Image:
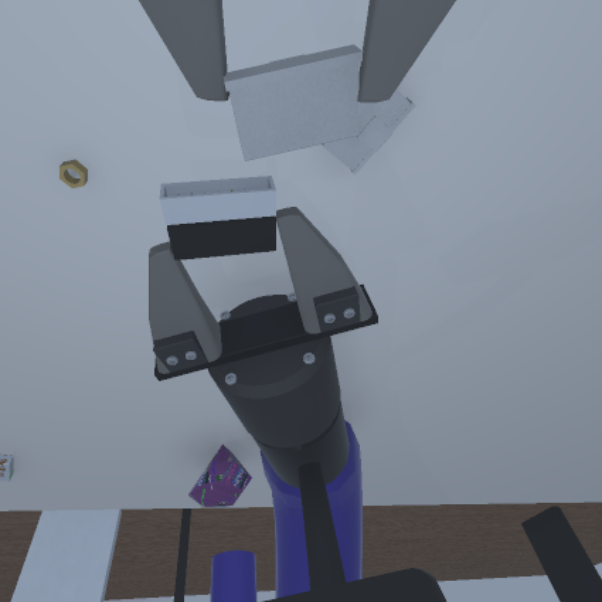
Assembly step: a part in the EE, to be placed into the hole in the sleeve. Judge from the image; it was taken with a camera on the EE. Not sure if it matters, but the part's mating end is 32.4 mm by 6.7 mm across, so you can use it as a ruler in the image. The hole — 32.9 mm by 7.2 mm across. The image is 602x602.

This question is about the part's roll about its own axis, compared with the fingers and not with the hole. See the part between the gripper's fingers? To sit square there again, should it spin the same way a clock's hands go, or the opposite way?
It should spin the same way as a clock's hands, by 11°.

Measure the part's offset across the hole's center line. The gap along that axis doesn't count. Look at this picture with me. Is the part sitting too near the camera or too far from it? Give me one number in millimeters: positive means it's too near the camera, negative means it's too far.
+2.4 mm

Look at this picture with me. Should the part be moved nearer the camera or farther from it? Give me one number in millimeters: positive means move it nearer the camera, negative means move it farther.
-2.4 mm

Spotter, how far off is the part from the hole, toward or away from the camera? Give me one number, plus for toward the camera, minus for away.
+2.4 mm

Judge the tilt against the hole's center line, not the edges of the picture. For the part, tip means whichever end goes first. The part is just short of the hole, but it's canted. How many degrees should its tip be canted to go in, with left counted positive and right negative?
+8°

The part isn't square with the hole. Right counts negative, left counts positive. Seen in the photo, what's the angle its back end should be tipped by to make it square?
-8°

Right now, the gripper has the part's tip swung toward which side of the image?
Right

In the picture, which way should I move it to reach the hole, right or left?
left

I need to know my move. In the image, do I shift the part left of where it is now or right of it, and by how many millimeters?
Left of it, 24.6 mm

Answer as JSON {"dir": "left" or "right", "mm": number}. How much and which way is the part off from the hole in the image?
{"dir": "right", "mm": 24.6}
